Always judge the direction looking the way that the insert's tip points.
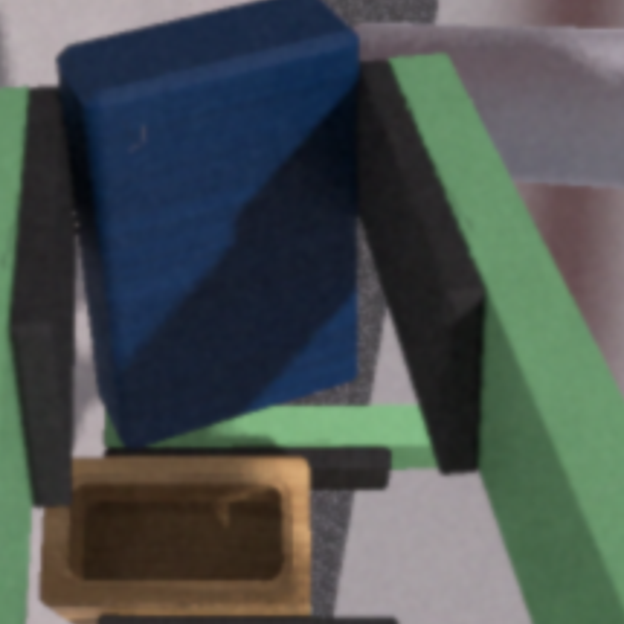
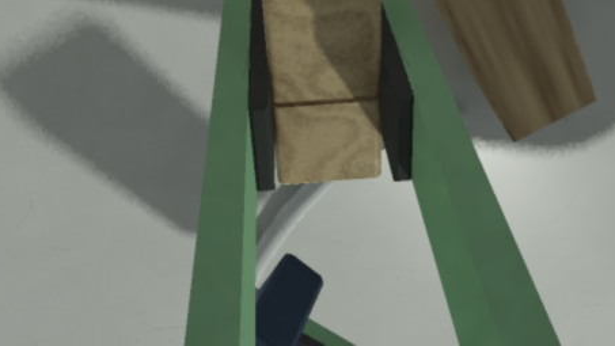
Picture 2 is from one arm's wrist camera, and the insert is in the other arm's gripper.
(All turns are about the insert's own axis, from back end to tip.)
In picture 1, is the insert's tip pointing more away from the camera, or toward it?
Away
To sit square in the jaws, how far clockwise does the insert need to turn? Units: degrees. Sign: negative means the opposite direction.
17
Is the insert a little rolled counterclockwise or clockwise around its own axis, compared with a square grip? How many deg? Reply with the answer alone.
Counterclockwise, 17 deg
